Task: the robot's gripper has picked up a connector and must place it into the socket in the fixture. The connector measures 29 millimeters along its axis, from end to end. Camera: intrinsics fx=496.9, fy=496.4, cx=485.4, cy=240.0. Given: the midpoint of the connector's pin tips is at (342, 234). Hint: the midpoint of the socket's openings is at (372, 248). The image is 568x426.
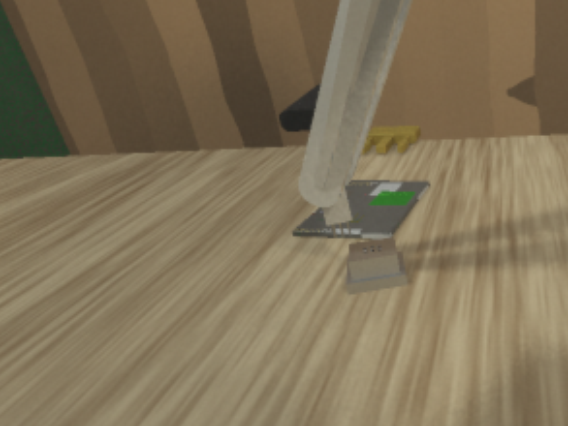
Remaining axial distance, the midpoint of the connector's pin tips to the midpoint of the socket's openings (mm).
6.0 mm

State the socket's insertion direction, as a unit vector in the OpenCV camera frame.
[0.06, 0.88, 0.46]

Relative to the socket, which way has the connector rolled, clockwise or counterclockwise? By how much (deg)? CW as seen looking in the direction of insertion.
Unclear from this view: probably between 19 deg clockwise and 34 deg counterclockwise. I'd look again from closer, or from another side.

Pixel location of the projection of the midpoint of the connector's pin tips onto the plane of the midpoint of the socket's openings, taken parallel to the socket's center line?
(346, 249)

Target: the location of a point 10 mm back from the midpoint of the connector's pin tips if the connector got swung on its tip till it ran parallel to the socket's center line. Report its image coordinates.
(337, 208)

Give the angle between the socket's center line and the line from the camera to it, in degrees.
63

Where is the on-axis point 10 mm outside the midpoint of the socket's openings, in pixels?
(367, 224)

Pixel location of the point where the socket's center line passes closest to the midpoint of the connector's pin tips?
(369, 234)

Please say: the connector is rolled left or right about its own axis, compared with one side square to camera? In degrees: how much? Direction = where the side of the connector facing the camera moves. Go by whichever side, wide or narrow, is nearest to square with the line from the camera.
Can't tell exactly from this view: somewhere between 25 deg left and 28 deg right. I'd look again from closer, or from another side.

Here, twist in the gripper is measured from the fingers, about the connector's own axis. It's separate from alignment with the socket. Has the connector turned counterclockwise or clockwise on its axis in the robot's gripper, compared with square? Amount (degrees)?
Hard to tell from this view: probably between 15 deg counterclockwise and 68 deg counterclockwise. A closer look or another angle would help.

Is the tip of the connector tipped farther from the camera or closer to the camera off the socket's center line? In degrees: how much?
Hard to tell from this view: somewhere between 13 deg closer and 17 deg farther. A closer look or another angle would help.

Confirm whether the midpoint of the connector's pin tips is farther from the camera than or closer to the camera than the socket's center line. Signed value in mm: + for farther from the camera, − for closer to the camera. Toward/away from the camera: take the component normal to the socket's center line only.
3.8

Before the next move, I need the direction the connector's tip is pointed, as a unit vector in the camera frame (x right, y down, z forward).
[0.04, 0.81, 0.58]

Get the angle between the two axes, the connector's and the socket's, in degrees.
8
